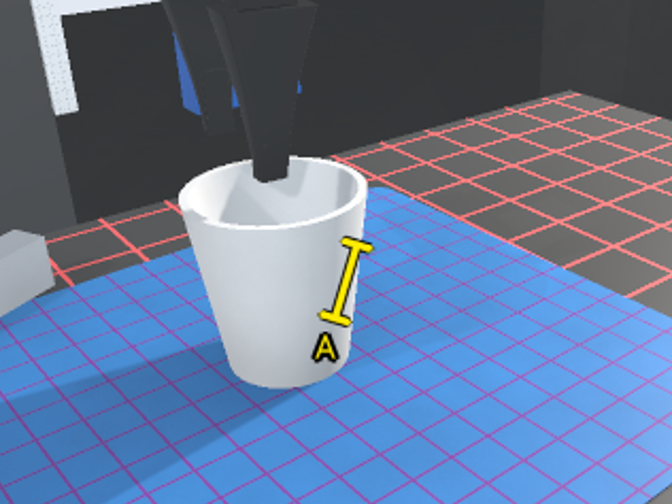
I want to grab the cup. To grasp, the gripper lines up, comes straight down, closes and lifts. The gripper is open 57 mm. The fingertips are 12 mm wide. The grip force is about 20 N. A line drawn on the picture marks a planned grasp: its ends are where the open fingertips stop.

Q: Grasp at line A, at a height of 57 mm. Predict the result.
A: A finger hits the cup on the way in.
